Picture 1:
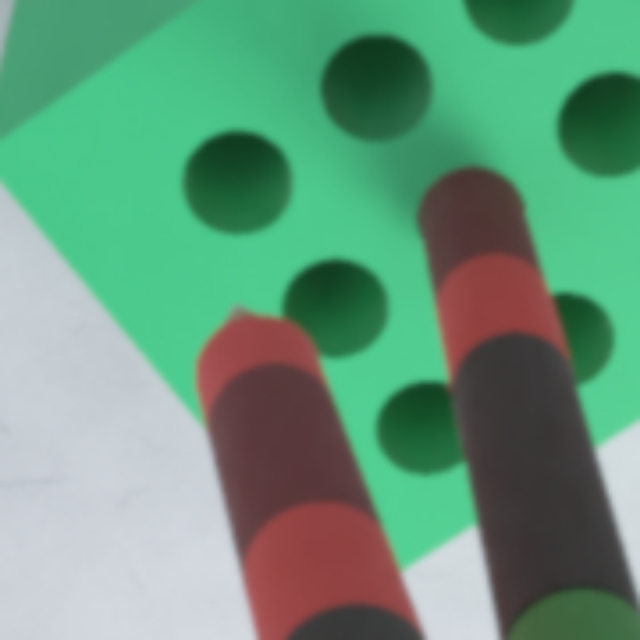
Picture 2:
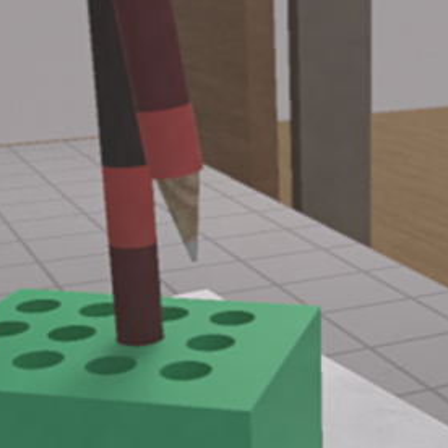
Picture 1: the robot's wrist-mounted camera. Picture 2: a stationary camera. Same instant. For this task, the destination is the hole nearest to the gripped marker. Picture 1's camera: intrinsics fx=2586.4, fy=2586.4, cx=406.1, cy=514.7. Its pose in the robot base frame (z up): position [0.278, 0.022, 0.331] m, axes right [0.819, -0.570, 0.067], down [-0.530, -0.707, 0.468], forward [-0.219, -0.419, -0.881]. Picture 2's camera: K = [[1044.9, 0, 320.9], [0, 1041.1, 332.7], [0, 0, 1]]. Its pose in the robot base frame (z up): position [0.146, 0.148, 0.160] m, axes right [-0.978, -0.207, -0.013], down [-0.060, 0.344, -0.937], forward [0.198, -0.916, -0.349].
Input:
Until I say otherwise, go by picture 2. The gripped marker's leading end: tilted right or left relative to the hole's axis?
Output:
Right
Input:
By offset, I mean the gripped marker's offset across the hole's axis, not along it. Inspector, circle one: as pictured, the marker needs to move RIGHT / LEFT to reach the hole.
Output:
Left
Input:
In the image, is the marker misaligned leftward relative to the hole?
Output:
No
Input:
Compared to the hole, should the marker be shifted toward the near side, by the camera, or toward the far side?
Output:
Toward the near side, 1.9 mm.
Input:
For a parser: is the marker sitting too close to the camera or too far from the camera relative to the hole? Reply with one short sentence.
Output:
It is too far from the camera.
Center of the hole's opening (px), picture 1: (238, 183)
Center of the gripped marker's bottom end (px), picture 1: (237, 310)
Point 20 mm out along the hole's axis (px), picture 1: (239, 254)
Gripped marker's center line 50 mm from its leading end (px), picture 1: (294, 492)
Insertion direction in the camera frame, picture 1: [-0.07, -0.47, 0.88]
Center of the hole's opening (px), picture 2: (185, 370)
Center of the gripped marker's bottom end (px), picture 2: (194, 261)
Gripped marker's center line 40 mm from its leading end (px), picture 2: (157, 77)
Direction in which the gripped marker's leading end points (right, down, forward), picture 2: [0.15, 0.92, 0.35]
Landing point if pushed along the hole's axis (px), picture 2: (200, 366)
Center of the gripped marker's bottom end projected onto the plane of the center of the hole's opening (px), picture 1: (235, 217)
